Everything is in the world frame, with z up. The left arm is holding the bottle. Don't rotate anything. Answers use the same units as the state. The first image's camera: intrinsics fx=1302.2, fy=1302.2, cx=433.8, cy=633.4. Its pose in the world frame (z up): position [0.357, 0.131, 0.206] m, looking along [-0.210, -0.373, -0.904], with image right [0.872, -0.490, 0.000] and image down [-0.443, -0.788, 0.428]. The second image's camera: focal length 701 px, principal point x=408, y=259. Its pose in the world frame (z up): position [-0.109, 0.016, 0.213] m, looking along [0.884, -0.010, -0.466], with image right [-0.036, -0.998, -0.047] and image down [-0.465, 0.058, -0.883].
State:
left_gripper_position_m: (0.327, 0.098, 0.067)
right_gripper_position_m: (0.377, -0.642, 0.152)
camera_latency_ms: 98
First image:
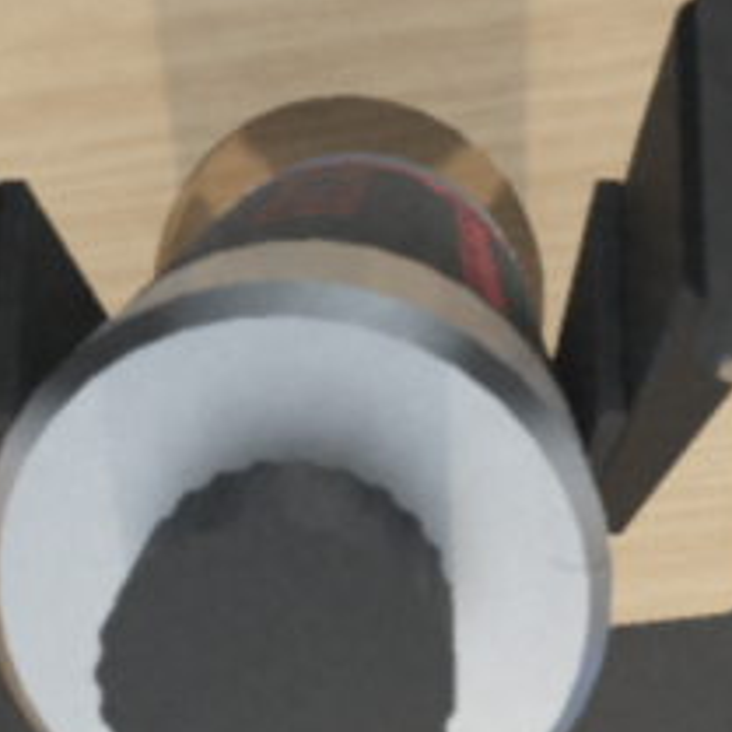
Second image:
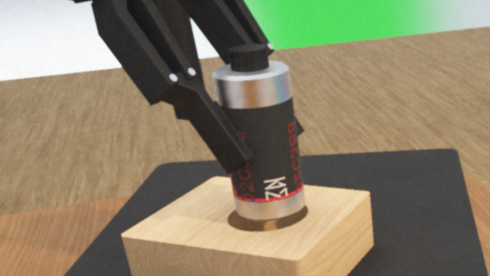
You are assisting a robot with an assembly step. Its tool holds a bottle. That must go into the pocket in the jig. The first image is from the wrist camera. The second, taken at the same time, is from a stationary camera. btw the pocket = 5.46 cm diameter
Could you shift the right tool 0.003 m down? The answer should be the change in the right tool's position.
(0.000, 0.000, -0.003)
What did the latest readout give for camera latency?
98 ms
